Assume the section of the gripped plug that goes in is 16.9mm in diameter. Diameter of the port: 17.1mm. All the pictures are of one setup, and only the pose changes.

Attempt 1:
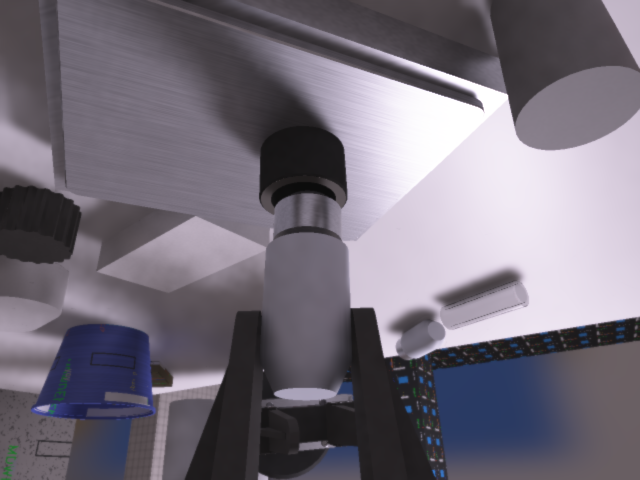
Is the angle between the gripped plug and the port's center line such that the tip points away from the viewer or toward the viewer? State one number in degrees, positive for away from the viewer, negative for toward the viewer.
1
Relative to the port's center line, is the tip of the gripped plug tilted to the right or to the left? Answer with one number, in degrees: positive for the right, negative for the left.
2
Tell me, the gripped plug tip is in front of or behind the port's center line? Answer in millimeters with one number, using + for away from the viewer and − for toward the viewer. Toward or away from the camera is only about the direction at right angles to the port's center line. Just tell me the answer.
-3
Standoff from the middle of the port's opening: 3 mm

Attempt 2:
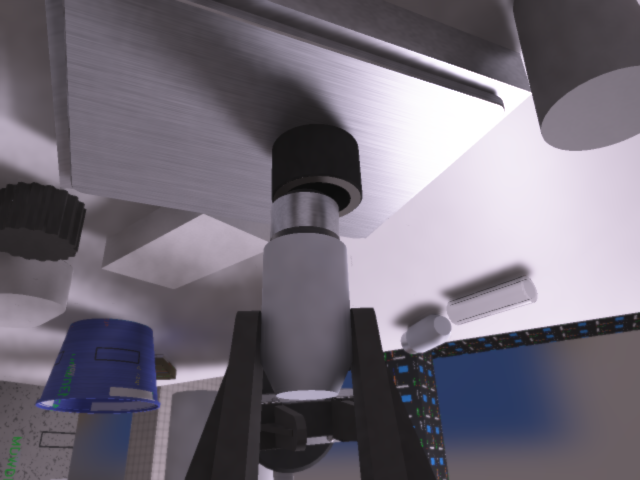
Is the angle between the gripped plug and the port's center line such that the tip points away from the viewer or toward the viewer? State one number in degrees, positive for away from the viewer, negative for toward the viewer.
0
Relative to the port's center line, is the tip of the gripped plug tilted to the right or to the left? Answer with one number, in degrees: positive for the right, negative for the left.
1
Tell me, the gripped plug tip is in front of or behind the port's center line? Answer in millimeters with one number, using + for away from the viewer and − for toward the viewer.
-1
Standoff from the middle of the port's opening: 1 mm

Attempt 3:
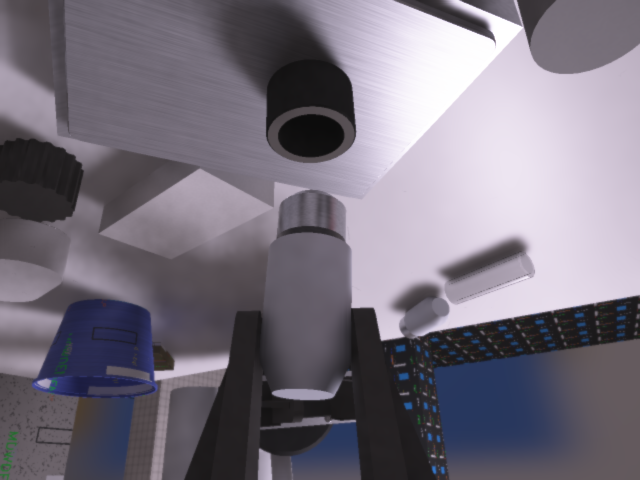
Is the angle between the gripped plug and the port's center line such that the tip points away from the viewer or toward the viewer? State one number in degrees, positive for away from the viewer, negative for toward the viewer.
0
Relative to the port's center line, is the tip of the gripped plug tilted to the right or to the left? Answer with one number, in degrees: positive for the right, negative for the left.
4
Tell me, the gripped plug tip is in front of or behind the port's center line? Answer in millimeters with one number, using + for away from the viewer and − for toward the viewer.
6
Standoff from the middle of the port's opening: 16 mm

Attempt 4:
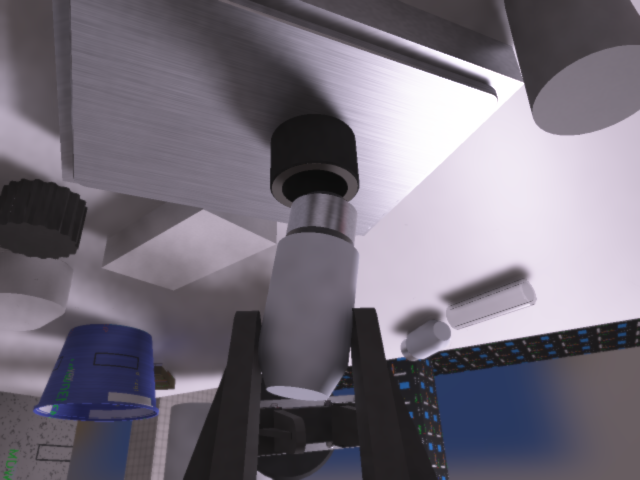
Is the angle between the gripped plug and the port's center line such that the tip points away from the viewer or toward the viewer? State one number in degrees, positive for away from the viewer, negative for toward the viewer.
1
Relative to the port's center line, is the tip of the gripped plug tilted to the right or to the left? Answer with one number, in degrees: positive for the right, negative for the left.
9
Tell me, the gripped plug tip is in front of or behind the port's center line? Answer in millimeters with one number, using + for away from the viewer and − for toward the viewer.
0
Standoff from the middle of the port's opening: 5 mm

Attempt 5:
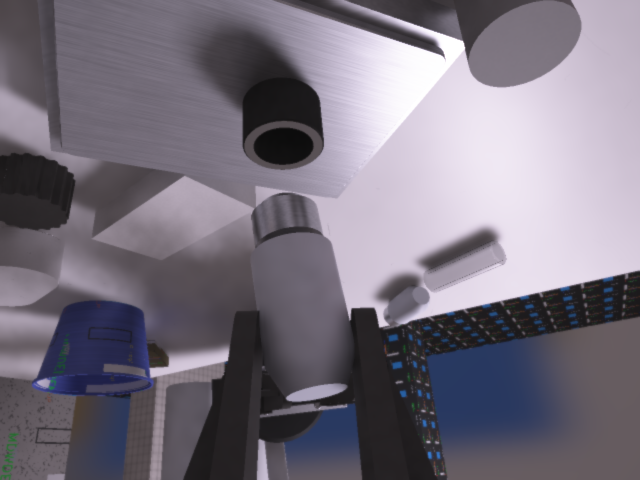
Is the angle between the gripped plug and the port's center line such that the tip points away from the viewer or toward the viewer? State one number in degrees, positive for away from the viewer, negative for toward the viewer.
3
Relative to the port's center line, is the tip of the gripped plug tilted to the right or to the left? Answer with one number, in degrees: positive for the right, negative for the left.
-6
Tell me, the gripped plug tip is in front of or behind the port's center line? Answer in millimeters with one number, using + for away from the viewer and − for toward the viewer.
-5
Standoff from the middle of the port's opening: 23 mm

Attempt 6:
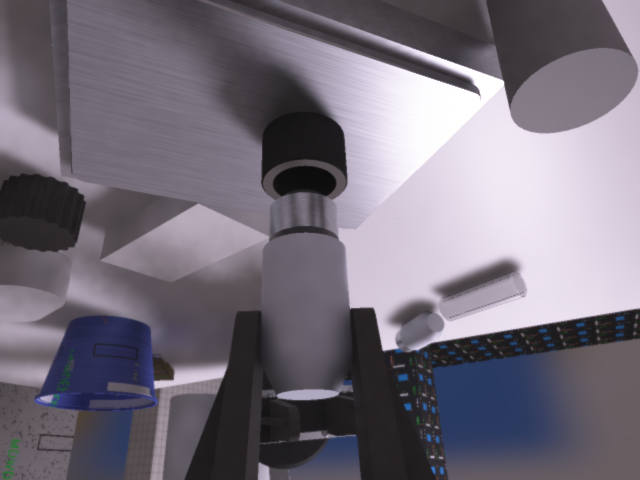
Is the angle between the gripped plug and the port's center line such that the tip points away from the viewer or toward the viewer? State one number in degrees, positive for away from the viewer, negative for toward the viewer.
0
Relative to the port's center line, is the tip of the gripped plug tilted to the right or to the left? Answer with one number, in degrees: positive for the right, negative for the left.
0
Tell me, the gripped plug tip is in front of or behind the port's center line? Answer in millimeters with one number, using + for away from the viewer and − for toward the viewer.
-4
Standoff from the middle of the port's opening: 8 mm

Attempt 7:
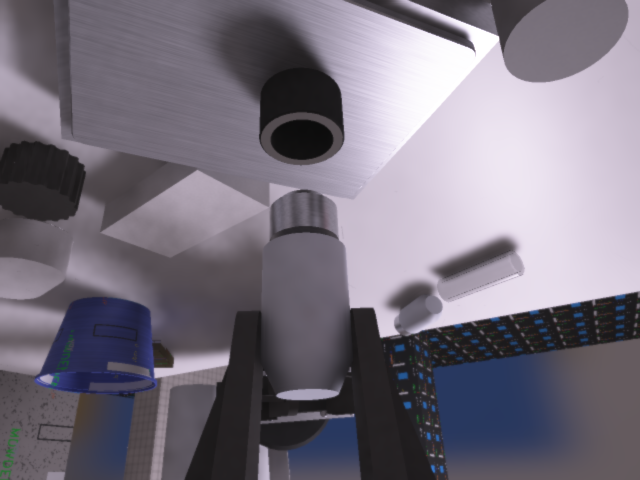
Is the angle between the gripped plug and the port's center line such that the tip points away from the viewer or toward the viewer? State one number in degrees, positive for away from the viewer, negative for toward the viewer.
0
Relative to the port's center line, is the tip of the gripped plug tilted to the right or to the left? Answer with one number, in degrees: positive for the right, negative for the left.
0
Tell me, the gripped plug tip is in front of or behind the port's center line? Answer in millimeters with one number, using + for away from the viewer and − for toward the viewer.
0
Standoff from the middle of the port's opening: 20 mm

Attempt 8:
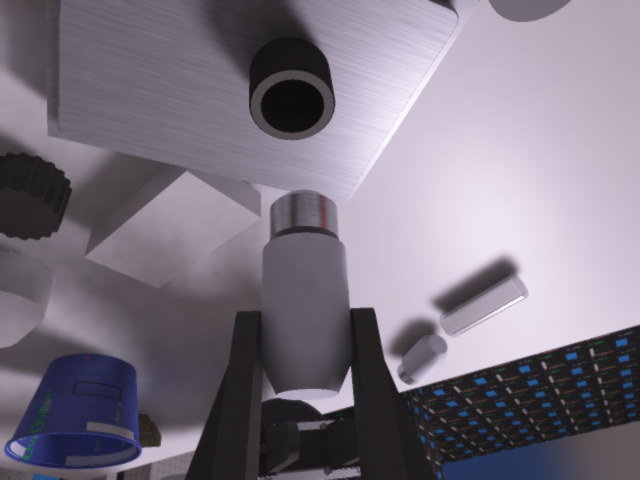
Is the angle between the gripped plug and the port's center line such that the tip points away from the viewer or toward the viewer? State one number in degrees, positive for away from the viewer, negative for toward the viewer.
-11
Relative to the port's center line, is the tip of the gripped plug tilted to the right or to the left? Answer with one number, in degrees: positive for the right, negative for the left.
3
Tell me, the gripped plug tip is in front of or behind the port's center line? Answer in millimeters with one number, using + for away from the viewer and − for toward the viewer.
10
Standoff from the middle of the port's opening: 25 mm
